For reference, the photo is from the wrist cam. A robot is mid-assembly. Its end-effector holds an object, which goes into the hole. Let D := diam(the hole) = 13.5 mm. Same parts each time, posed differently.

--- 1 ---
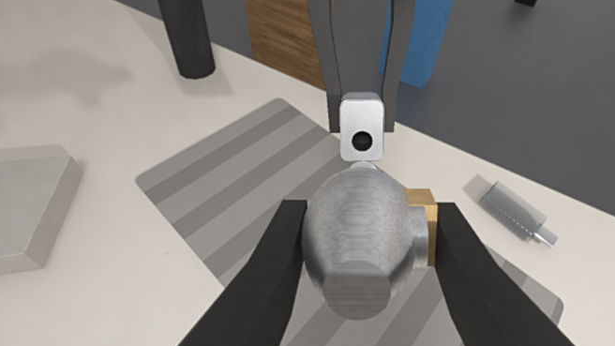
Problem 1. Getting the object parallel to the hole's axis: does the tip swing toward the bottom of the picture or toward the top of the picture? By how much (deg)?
0 deg
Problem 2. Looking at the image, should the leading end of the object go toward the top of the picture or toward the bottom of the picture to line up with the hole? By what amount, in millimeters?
down, 2.6 mm
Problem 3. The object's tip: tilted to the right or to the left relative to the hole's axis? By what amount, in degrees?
right, 2 deg
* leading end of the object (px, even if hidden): (363, 174)
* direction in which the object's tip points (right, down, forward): [0.02, -0.19, 0.98]

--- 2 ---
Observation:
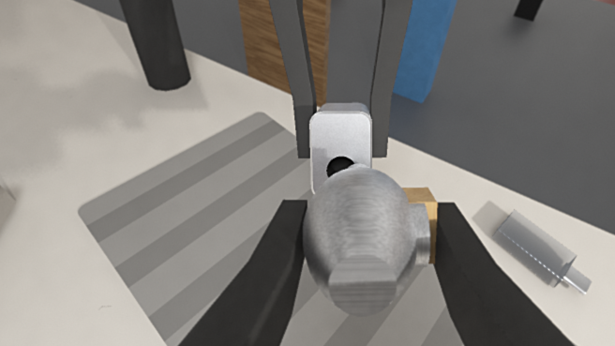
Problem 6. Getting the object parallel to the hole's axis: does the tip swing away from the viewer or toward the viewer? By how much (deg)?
0 deg
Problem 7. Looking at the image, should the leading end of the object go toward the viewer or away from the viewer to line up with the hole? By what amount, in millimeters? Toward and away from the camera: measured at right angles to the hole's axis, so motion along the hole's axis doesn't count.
toward, 1.3 mm
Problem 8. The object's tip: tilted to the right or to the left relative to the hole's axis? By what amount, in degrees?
0 deg
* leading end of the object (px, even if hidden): (358, 177)
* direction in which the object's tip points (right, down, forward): [-0.02, -0.16, 0.99]

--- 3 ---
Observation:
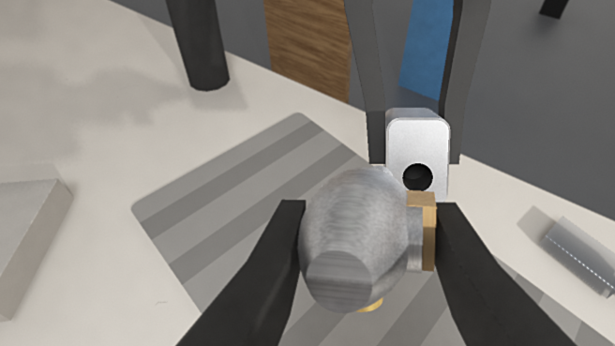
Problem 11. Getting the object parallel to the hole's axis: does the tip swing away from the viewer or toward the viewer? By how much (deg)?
toward, 3 deg
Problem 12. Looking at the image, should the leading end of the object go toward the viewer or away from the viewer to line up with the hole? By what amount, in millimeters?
away, 4.0 mm
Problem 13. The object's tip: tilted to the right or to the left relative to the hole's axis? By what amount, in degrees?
right, 7 deg
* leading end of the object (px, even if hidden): (378, 179)
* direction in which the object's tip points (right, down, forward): [0.17, -0.14, 0.98]

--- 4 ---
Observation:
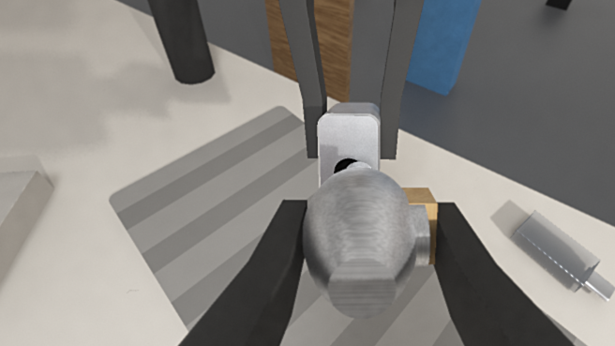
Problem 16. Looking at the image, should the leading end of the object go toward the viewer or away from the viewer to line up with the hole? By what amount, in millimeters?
away, 1.1 mm
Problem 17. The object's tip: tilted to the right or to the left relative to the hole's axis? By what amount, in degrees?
left, 4 deg
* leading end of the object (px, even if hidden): (359, 175)
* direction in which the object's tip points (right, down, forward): [-0.02, -0.18, 0.98]

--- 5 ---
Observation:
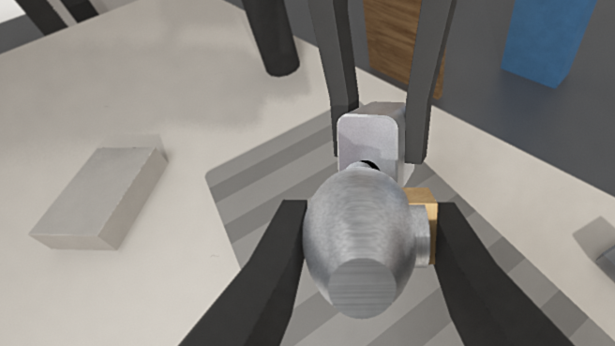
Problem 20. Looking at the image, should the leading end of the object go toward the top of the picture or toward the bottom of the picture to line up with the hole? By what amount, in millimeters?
0.0 mm
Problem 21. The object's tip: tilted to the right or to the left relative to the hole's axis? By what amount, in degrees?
left, 20 deg
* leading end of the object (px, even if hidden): (359, 175)
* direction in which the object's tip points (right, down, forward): [-0.02, -0.18, 0.98]

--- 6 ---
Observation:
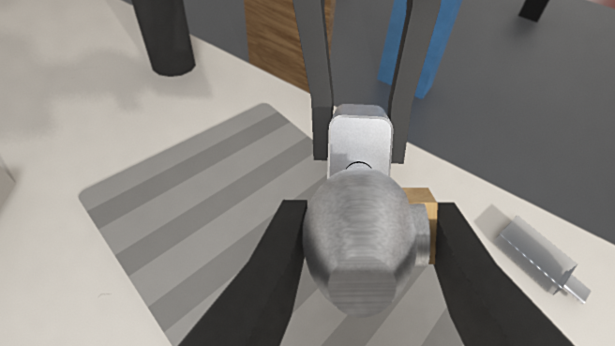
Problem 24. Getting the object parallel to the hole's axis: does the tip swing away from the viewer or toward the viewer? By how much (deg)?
toward, 1 deg
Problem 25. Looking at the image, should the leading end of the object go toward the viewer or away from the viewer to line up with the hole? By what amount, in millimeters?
0.0 mm
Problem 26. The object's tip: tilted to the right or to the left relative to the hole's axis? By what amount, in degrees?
0 deg
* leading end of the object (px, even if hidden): (358, 177)
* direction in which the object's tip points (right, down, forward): [-0.02, -0.16, 0.99]

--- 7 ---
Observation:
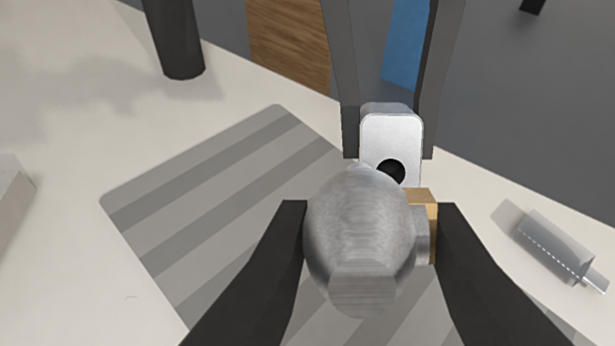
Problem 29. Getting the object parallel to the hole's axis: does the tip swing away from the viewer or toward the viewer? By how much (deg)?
0 deg
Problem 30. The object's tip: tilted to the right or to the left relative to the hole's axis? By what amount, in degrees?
0 deg
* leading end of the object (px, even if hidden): (359, 175)
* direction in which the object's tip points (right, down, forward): [-0.02, -0.18, 0.98]
